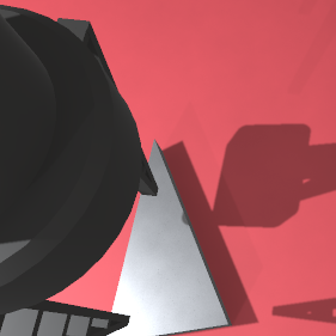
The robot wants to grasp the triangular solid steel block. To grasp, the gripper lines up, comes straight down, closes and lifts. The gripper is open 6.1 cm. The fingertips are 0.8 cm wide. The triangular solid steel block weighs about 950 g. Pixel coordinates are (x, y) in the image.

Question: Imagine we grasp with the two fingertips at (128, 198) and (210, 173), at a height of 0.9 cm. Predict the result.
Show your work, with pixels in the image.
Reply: Way in: clear.
The fingers overlap it by 1.4 cm from their tips.
Width at the pads: 2.0 cm
Once gripped, the pads press on it about 15° from head-on.
Weight: about 950 g
Center of mass: (166, 265), 5.5 cm horizontally from the middle of where it's gripped
That's more twist than the pads can resist.
Answer: It swings in the fingers, since they grip too far from its center of mass.
